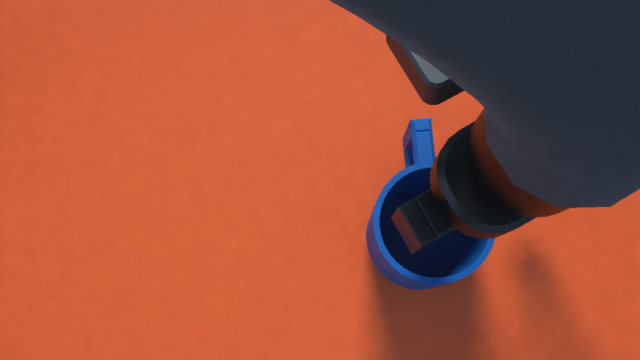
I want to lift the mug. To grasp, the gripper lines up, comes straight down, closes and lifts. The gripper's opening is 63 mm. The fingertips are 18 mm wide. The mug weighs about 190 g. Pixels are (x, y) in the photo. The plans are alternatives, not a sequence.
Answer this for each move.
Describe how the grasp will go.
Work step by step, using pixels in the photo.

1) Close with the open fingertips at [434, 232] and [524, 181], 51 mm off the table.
Way in: clear.
The fingers overlap it by 40 mm from their tips.
Width at the pads: 5 mm
Once gripped, the pads press on it about 10° from head-on.
Weight: about 190 g
Center of mass: [424, 220], 31 mm horizontally from the middle of where it's gripped
The pads can hold that.
Answer: It's held firmly, and lifts cleanly.

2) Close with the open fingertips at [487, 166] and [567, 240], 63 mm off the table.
Way in: clear.
Between the pads: nothing. They close 7 mm to the side of it.
Answer: The fingers miss it, and close on air.
